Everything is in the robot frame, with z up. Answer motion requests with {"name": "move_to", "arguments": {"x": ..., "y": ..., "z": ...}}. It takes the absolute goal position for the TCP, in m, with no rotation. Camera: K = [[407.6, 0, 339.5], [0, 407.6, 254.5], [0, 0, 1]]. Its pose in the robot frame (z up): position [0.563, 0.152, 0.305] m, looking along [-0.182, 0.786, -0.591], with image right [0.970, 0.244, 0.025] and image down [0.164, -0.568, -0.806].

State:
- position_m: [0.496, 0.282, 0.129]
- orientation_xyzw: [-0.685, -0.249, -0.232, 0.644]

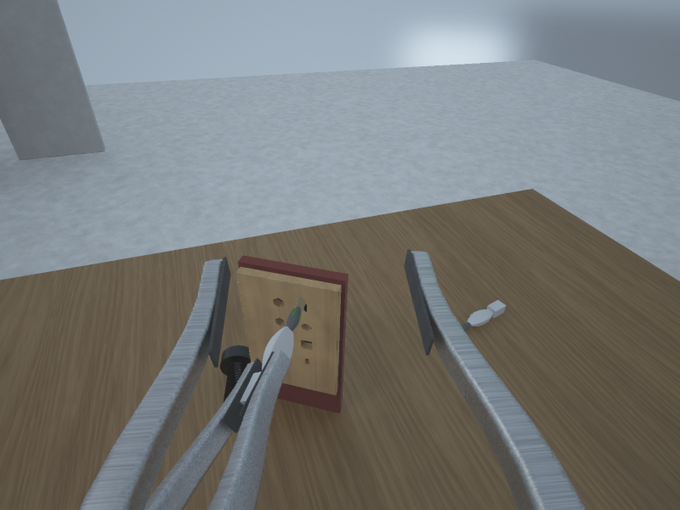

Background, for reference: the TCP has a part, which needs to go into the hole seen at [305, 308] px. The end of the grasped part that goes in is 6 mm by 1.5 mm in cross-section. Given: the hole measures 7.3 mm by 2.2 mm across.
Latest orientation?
[-0.685, -0.249, -0.232, 0.644]
